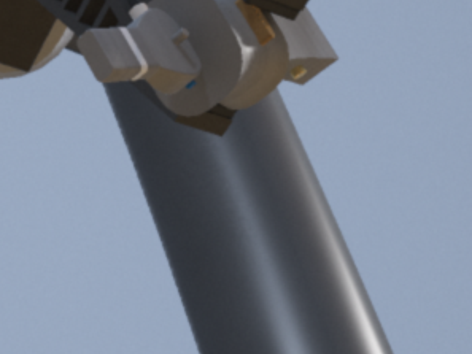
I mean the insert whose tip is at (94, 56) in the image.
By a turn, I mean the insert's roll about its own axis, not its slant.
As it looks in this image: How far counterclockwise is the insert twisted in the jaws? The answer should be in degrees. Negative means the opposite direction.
-20.6
